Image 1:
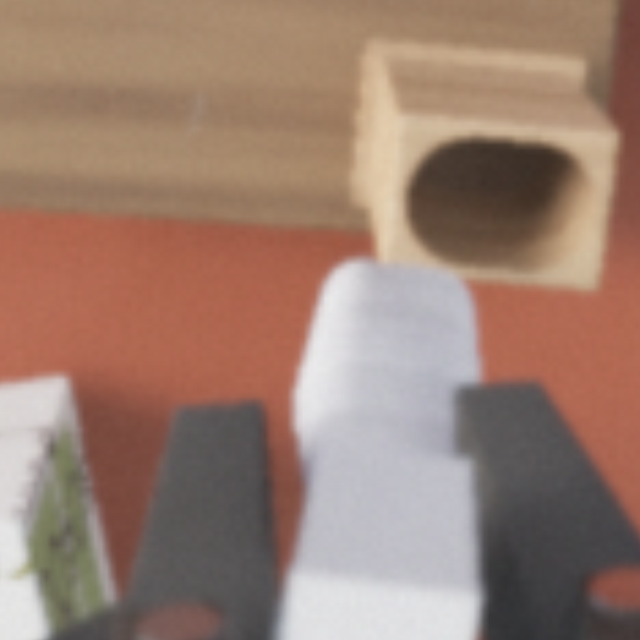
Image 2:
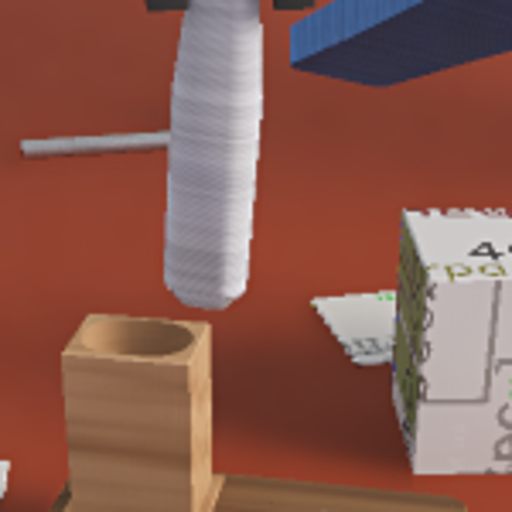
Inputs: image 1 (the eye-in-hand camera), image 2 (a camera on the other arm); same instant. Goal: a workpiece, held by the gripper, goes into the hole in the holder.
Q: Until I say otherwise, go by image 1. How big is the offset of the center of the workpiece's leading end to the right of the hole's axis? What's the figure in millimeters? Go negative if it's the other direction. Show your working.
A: Leading end at [398, 300], hole at [501, 204]
Gap along the axis ≈ 3.9 mm
Pushed straight in, it lands at [396, 289]
Its miss has a component of 125.3 px to the left
Scale that way ≈ 8.93 px/mm
Offset = 125.3 / 8.93 = 14.0 mm
Answer: -14.0

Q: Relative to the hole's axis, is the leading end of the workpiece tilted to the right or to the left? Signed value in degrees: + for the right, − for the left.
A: 3

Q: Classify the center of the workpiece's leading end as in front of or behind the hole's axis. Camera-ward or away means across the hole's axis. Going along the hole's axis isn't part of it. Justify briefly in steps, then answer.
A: Image 1: leading end at [398, 300], hole at [501, 204]
Image 2: leading end at [203, 300], hole at [137, 337]
Let g be the gap along the axis, d the offset away from image 1's camera, and s the offset to the right in image 1
s ≈ -14.0 mm
In image 1 it looks 5.0 mm out along the axis: 0.29 g + 0.95 d + 0.12 s = 5.0
In image 2 it looks 6.8 mm out along the axis: 0.9 g + 0.43 d - 0.05 s = 6.8
Solving: g = 4.0 mm, d = 5.8 mm
Answer: behind

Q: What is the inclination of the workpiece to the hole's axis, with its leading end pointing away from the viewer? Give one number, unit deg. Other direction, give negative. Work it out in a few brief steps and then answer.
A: Leading end at [398, 300]
50 mm back along its center line: [387, 437]
If it were straight, that would be at [435, 489]
The difference has a component of 62.6 px toward the viewer
At about 11.0 px/mm, that's 62.6 / 11.0 = 5.7 mm
Its rear end leans asin(5.7 / 50) = 7° that way, so its leading end points away from the viewer
Answer: 7

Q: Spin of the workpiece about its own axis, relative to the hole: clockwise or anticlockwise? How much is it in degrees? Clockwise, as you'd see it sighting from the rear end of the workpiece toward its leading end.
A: clockwise, 2°

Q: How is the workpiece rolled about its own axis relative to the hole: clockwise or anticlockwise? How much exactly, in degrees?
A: clockwise, 2°

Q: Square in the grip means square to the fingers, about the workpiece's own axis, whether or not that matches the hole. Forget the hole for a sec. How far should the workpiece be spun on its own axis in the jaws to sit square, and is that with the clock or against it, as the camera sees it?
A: 10 degrees against the clock

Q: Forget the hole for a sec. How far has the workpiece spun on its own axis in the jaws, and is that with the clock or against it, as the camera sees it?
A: 10 degrees with the clock

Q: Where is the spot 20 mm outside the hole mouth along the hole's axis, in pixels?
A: [524, 257]

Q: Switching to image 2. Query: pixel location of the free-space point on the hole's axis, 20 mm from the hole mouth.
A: [133, 239]

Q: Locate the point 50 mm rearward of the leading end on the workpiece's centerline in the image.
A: [219, 51]

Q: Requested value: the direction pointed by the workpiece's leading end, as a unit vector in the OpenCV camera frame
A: [-0.08, 0.82, 0.57]

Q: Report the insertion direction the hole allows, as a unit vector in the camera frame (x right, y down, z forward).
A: [-0.01, 0.87, 0.49]

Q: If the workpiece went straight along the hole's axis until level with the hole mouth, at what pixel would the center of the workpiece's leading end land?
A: [203, 318]
